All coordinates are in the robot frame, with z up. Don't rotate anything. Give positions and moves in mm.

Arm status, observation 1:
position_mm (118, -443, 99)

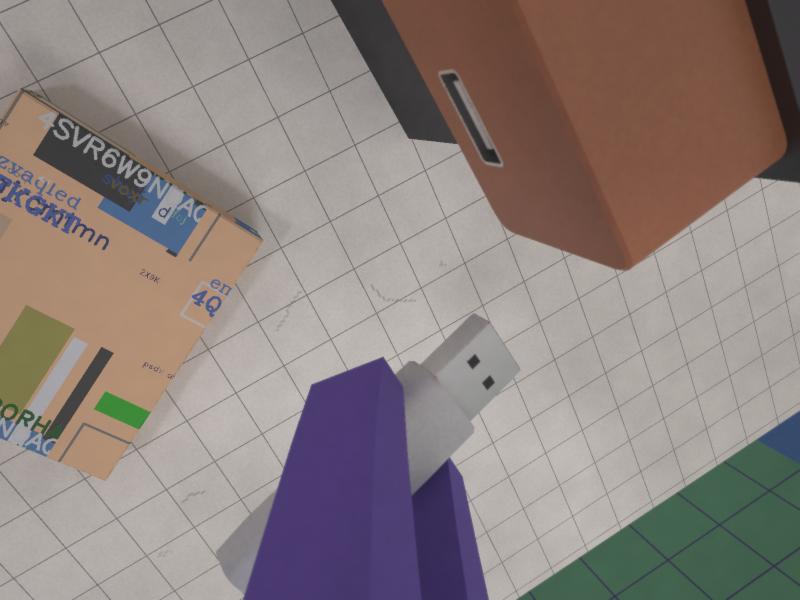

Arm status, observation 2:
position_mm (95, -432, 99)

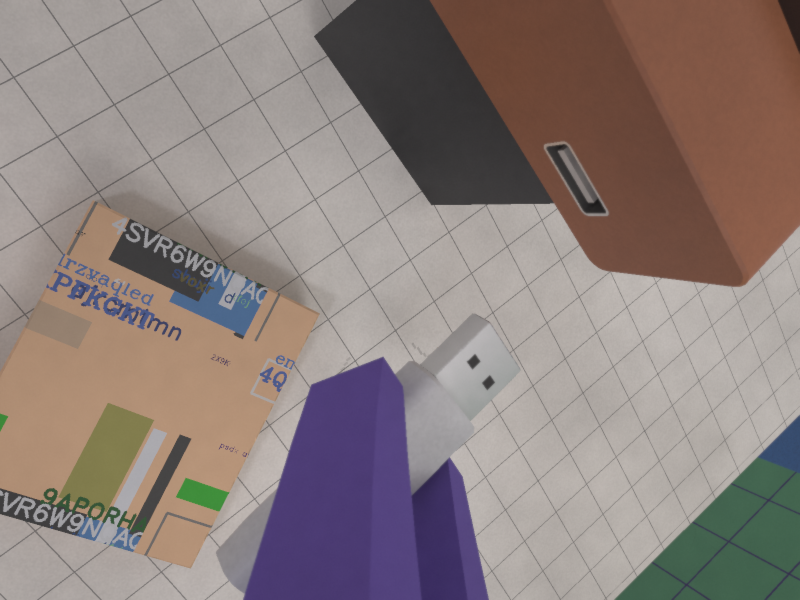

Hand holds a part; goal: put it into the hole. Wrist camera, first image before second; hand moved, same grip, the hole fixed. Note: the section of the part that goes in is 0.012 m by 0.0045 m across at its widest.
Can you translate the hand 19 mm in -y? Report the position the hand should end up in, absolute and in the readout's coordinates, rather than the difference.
(95, -451, 99)
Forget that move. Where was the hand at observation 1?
(118, -443, 99)
